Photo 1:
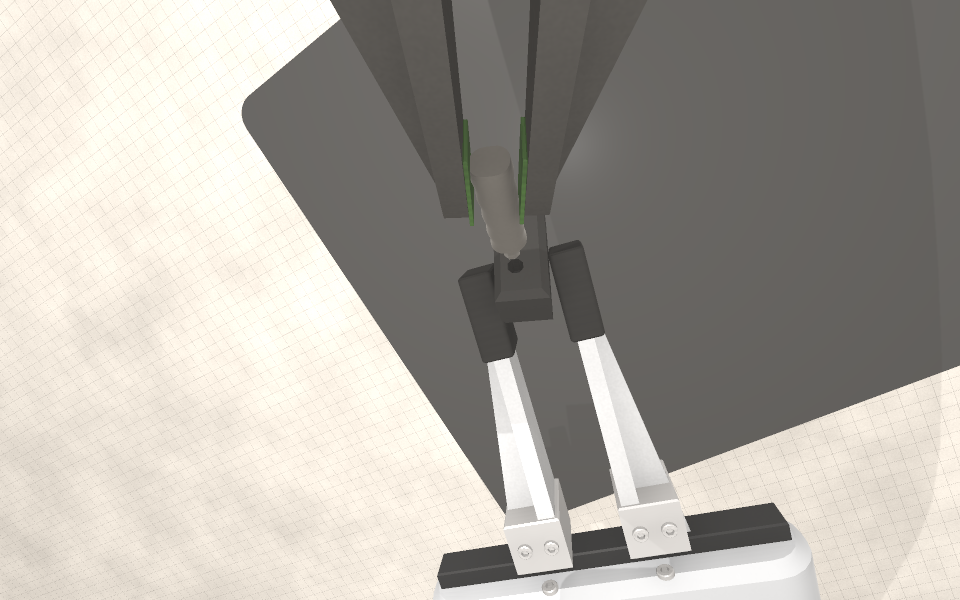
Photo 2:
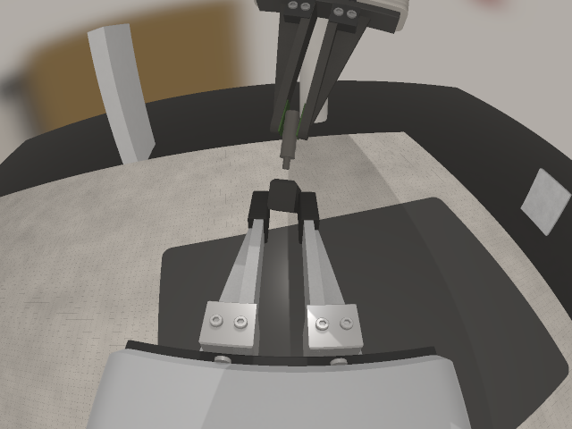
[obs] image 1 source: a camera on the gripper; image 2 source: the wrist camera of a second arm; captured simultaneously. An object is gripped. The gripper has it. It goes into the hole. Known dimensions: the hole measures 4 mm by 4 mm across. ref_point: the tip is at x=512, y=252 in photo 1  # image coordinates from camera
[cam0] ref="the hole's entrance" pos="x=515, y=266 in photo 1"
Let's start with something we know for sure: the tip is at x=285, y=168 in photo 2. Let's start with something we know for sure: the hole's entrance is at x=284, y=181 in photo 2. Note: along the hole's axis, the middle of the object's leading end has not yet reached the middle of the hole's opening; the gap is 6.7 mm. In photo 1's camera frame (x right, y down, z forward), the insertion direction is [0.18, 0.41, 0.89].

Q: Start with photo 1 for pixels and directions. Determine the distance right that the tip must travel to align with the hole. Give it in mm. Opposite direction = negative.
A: 0.0
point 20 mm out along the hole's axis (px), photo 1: x=504, y=221
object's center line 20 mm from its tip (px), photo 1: x=499, y=203
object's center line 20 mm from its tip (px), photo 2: x=290, y=133
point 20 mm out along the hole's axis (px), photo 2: x=288, y=145
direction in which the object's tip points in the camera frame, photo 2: [-0.12, 0.99, -0.01]
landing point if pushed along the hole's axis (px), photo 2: x=284, y=181
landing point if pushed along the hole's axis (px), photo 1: x=515, y=265
